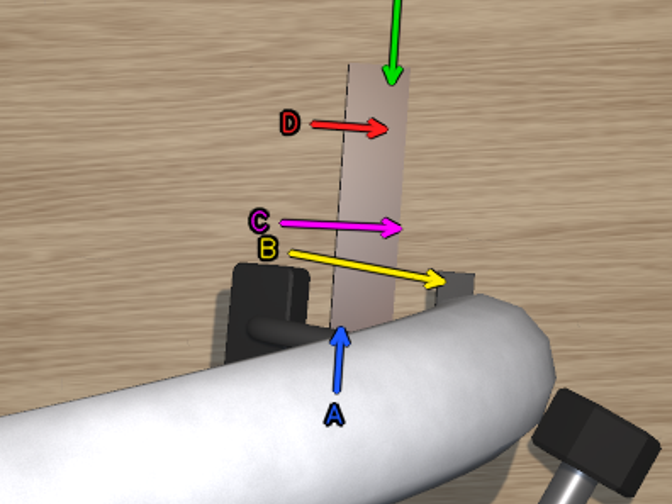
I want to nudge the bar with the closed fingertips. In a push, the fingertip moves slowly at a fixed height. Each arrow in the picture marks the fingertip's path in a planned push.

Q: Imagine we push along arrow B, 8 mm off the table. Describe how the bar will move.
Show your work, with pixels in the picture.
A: The push goes from (291, 253) to (441, 281).
In the picture, it goes mostly right.
The center of mass is at (368, 215).
The push's line passes below the center of mass.
Pushing right, below the center of mass, turns it counterclockwise.
Answer: It slides, and turns counterclockwise by about 40° (seen from above).
